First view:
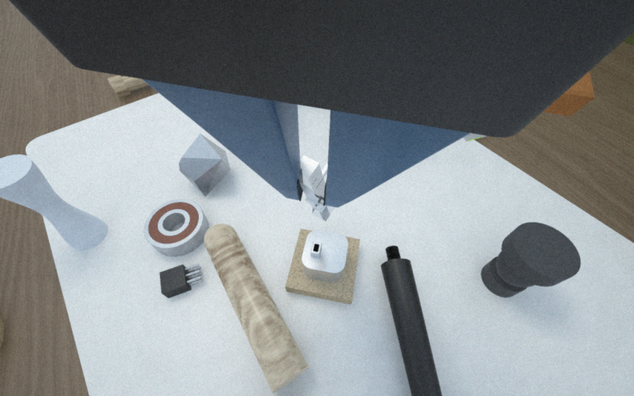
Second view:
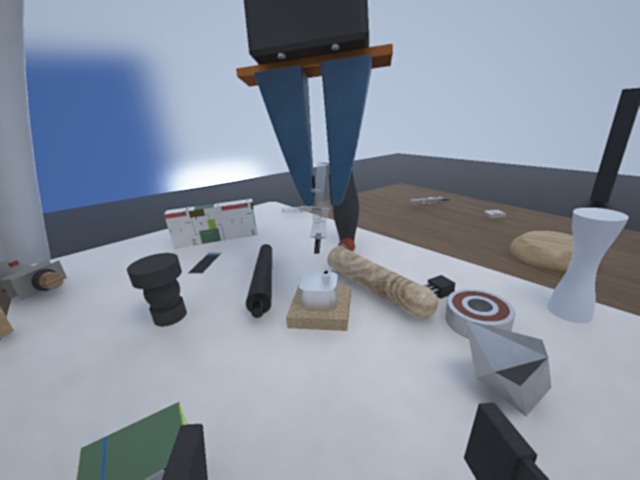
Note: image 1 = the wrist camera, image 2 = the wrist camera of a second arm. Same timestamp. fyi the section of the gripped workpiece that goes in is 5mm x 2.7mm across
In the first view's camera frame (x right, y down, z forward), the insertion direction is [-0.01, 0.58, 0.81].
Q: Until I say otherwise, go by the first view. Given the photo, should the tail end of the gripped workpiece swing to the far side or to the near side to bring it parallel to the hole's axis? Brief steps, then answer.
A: Bottom at (326, 217)
50 mm back along its center line: (312, 182)
If it were straight, that would be at (330, 161)
The difference has a component of 19.0 px to the near side
At about 1.64 px/mm, that's 19.0 / 1.64 = 11.6 mm
Its tail end leans asin(11.6 / 50) = 13° that way, so its bottom points to the far side
Answer: far side

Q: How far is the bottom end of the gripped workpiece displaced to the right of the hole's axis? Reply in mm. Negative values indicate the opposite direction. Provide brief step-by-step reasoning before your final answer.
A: Bottom at (326, 217), hole at (316, 247)
Gap along the axis ≈ 22.1 mm
Pushed straight in, it lands at (325, 234)
Its miss has a component of 8.4 px right
Scale that way ≈ 1.5 px/mm
Offset = 8.4 / 1.5 = 5.6 mm
Answer: 5.6

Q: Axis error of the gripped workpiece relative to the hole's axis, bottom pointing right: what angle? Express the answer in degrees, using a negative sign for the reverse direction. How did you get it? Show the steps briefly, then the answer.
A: Bottom at (326, 217)
50 mm back along its center line: (312, 182)
If it were straight, that would be at (330, 161)
The difference has a component of 16.7 px left
At about 2.15 px/mm, that's 16.7 / 2.15 = 7.8 mm
Its tail end leans asin(7.8 / 50) = 9° that way, so its bottom points right
Answer: 9

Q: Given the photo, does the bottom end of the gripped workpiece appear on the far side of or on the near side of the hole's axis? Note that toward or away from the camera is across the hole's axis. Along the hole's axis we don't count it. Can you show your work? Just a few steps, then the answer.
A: The first view: bottom at (326, 217), hole at (316, 247)
The second view: bottom at (316, 253), hole at (325, 272)
Let g be the gap along the axis, d the offset away from the first view's camera, and s the offset to the right in the first view
s ≈ 5.6 mm
In the first view it looks 18.8 mm out along the axis: 0.43 g + 0.9 d - 0.03 s = 18.8
In the second view it looks 14.2 mm out along the axis: 0.87 g - 0.49 d + 0.01 s = 14.2
Solving: g = 22.2 mm, d = 10.5 mm
Answer: far side

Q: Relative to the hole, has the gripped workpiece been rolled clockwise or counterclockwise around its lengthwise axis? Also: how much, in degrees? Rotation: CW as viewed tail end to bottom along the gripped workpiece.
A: Unclear from this view: somewhere between 36° clockwise and 2° clockwise. A closer look or another angle would help.

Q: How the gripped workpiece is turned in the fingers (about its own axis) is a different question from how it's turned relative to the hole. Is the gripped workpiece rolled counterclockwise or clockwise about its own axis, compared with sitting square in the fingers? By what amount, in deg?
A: Unclear from this view: probably between 42° clockwise and 8° clockwise. I'd look again from closer, or from another side.

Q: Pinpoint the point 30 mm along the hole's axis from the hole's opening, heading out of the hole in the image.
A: (316, 224)

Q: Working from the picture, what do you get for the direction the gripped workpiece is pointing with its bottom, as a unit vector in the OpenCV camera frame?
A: [0.16, 0.37, 0.91]

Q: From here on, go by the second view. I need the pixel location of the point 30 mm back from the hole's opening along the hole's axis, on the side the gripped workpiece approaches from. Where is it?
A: (323, 237)

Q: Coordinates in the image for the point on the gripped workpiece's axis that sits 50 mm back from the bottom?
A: (322, 185)

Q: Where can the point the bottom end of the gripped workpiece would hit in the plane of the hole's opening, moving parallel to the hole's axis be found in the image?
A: (318, 279)

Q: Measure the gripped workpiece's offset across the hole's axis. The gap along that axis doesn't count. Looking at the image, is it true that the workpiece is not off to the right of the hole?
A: Yes

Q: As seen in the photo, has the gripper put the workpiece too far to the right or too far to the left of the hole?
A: It has put it too far to the left.
